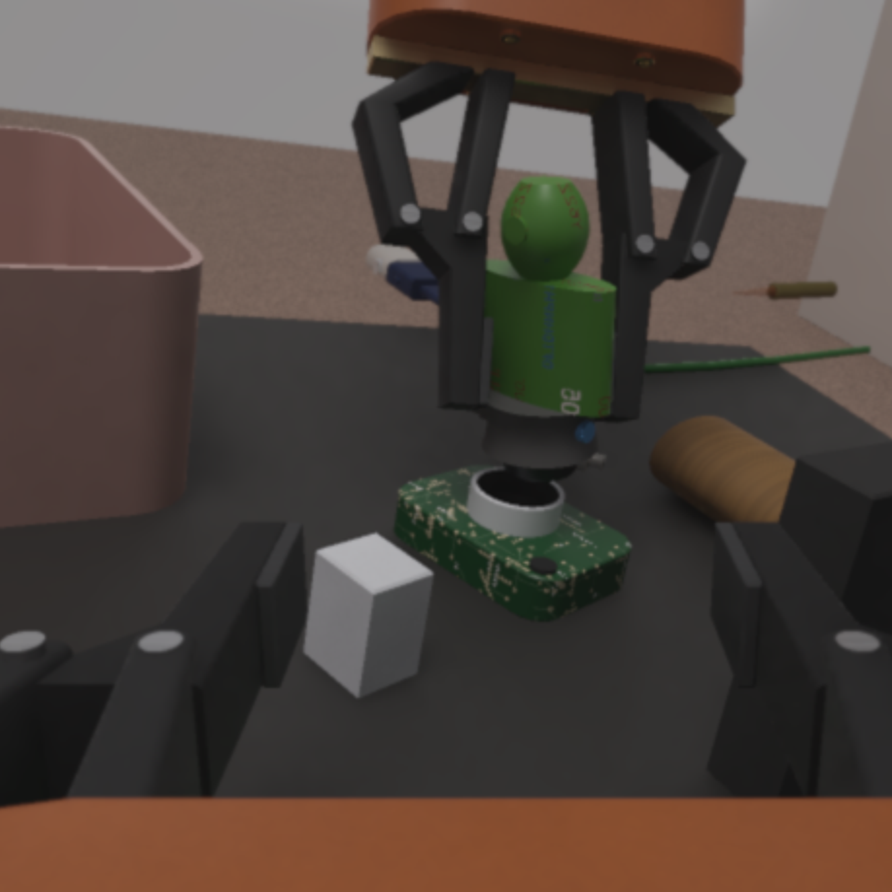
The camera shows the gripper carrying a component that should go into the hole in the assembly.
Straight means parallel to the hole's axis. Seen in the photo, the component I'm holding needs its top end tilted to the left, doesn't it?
No
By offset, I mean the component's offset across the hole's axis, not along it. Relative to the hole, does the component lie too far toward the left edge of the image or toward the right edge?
It lies too far toward the right edge.
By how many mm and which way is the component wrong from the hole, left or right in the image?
4.4 mm right
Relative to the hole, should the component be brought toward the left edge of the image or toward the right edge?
It should be brought toward the left edge.
